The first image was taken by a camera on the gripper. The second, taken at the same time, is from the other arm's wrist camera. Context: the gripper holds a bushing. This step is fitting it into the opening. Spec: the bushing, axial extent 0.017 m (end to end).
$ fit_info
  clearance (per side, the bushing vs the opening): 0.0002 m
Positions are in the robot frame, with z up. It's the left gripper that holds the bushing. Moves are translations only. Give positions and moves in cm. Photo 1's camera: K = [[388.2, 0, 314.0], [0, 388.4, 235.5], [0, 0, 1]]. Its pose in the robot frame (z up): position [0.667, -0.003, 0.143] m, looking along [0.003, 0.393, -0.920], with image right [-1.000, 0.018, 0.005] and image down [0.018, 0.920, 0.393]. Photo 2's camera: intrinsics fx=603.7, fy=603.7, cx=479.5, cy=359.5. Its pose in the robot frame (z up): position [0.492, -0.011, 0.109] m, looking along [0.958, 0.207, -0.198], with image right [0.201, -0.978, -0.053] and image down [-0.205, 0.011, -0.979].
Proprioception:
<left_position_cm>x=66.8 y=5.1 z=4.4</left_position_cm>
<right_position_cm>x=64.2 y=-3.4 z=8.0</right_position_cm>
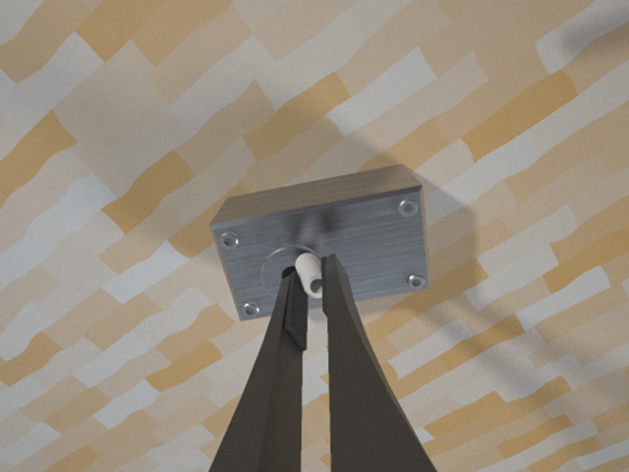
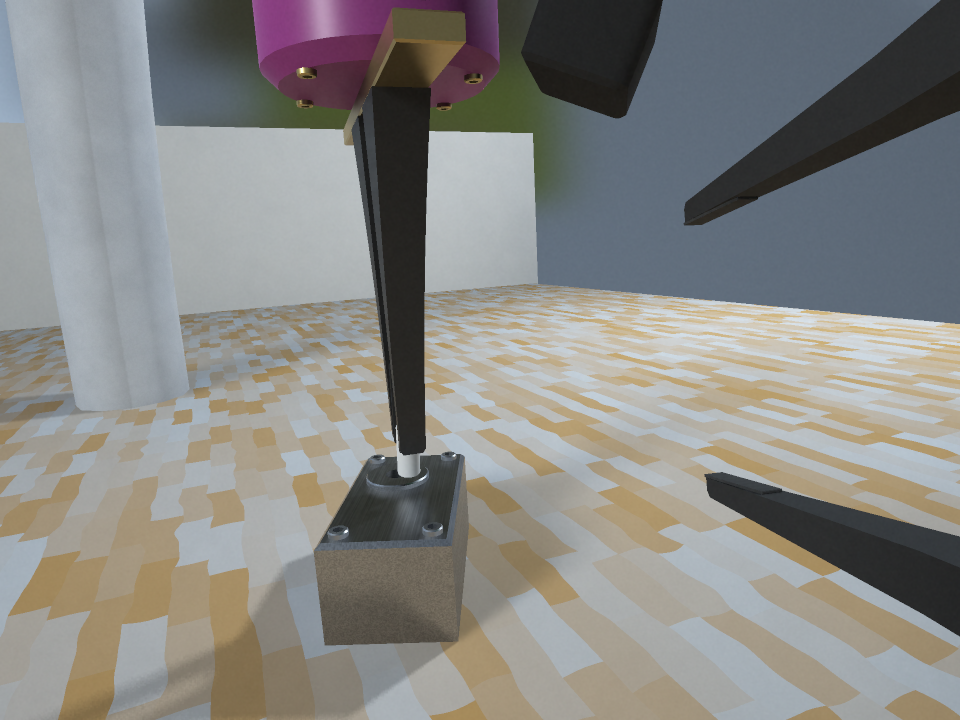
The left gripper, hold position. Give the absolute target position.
x=66.8 y=5.1 z=4.4
